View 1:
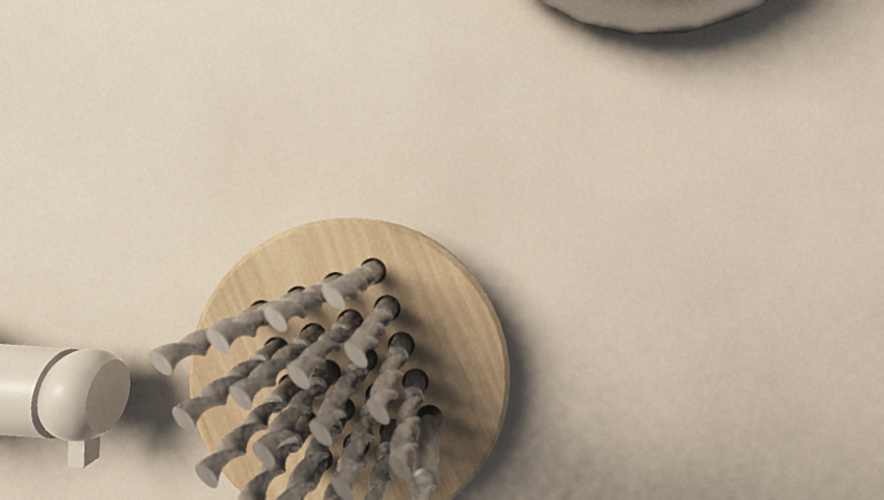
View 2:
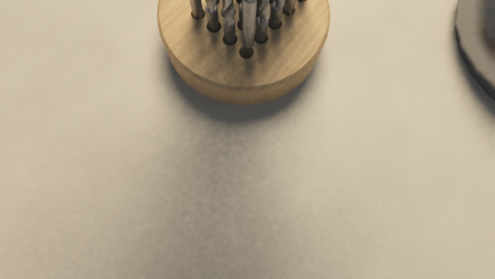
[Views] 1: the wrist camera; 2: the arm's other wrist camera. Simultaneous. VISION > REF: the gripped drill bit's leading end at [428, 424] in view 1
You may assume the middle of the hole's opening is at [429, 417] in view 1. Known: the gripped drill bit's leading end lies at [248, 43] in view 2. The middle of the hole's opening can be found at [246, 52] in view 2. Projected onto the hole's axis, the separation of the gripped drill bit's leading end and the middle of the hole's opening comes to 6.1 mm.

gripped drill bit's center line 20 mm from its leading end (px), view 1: [426, 463]
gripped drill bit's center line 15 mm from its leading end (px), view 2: [249, 20]
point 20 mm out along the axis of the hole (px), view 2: [247, 23]
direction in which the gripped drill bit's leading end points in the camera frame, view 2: [-0.01, 0.25, 0.97]
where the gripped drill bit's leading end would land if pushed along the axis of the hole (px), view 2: [248, 51]
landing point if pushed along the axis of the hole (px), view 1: [429, 414]
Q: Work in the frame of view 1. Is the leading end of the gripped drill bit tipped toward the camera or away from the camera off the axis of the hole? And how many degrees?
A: 0.4° toward
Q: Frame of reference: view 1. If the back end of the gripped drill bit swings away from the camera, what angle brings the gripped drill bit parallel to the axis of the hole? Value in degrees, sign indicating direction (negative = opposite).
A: -0.4
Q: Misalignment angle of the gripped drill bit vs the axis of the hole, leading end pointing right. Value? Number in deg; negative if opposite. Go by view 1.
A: 0.0
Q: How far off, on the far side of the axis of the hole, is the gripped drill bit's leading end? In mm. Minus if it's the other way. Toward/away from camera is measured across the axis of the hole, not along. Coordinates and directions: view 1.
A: -1
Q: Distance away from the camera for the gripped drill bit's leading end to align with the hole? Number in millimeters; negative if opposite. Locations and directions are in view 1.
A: 1
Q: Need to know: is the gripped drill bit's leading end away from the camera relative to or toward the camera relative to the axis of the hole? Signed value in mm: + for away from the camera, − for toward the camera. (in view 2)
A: 0
